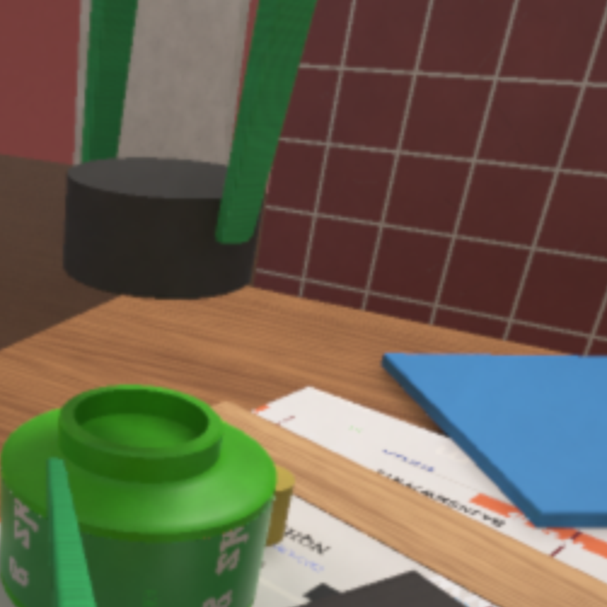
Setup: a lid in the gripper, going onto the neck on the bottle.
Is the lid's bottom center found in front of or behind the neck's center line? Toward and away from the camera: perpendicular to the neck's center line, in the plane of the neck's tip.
Behind
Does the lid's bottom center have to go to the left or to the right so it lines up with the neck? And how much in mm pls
Left, 0.4 mm
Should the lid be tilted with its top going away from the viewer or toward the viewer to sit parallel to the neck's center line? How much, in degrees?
Away, 0.7°
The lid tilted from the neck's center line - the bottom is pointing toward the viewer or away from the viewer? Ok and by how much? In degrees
Away, 0.7°
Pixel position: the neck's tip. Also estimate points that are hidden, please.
(140, 416)
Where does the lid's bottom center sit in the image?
(155, 269)
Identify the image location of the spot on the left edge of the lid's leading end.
(63, 263)
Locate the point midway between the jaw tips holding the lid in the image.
(157, 219)
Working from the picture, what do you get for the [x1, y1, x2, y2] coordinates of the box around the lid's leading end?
[62, 244, 250, 300]
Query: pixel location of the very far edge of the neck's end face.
(143, 385)
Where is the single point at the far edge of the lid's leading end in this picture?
(158, 244)
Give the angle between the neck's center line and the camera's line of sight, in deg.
64.9°
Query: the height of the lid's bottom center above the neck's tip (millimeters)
41.1 mm
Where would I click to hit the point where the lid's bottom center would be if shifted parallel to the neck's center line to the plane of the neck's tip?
(143, 398)
